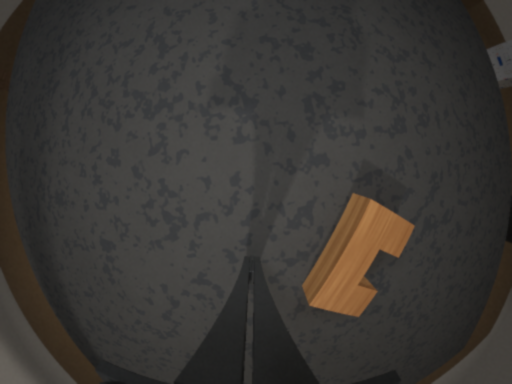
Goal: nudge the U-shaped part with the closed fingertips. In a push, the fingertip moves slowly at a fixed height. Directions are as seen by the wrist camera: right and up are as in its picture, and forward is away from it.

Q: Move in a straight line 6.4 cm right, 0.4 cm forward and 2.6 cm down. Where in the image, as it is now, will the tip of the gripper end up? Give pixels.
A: (332, 286)

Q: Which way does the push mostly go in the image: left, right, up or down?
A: right

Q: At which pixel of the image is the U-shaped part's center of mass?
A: (356, 258)

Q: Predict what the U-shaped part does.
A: It slides, and turns counterclockwise by about 25° (seen from above).

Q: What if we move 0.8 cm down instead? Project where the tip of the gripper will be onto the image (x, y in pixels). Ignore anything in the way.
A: (252, 272)

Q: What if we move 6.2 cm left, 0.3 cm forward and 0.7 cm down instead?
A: (173, 264)
